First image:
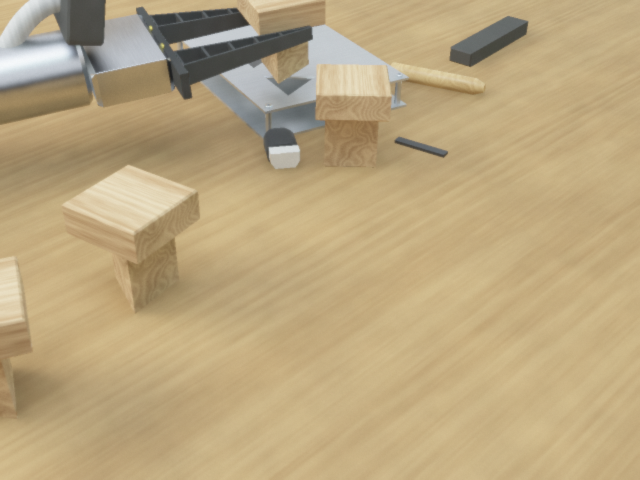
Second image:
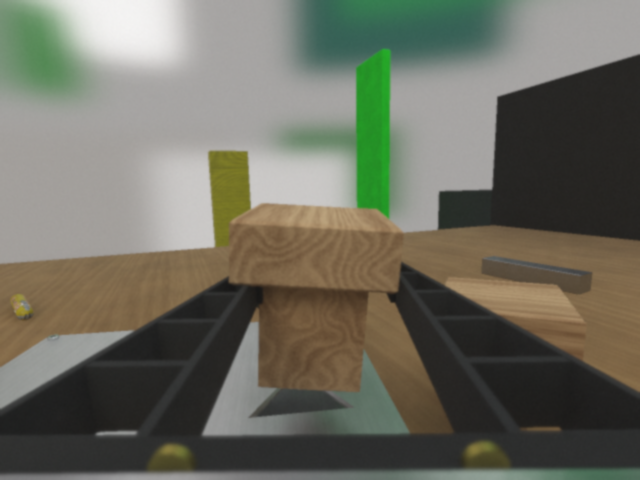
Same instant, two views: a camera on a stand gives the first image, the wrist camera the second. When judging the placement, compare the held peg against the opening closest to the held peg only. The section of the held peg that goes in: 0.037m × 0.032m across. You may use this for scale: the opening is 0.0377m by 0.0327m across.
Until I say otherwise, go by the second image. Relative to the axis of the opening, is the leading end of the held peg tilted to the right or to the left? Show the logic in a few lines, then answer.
Leading end at (310, 374)
50 mm back along its center line: (316, 250)
If it were straight, that would be at (306, 248)
The difference has a component of 10.2 px to the right
At about 2.75 px/mm, that's 10.2 / 2.75 = 3.7 mm
Its back end leans asin(3.7 / 50) = 4° that way, so its leading end points to the left
=> left

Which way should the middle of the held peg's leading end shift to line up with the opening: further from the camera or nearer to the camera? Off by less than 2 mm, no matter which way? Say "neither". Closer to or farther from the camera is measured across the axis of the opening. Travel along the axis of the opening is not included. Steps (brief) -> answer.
The second image: leading end at (310, 374), opening at (300, 395)
The first image: leading end at (283, 70), opening at (289, 82)
Let g be the gap along the axis, d the offset away from the second image's camera, and s the offset to the right in the second image
s ≈ 4.2 mm
In the second image it looks 7.3 mm out along the axis: 0.85 g + 0.52 d - 0.01 s = 7.3
In the first image it looks -4.6 mm across the axis (right is positive): 0.91 d + 0.42 s = -4.6
Solving: g = 12.9 mm, d = -7.0 mm
=> further

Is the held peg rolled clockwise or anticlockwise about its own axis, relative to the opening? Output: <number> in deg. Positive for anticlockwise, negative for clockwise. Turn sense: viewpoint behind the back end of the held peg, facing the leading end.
-8
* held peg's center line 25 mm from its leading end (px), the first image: (281, 40)
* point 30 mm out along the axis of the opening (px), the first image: (288, 45)
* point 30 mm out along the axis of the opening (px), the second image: (297, 326)
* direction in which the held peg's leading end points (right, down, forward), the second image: [-0.06, 0.97, 0.23]
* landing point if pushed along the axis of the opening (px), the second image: (310, 404)
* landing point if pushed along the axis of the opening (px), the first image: (283, 86)

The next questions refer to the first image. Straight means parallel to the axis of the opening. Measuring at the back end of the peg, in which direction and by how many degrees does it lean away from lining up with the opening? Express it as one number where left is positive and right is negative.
+2°

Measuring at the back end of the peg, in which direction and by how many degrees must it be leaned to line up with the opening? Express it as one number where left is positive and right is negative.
-2°
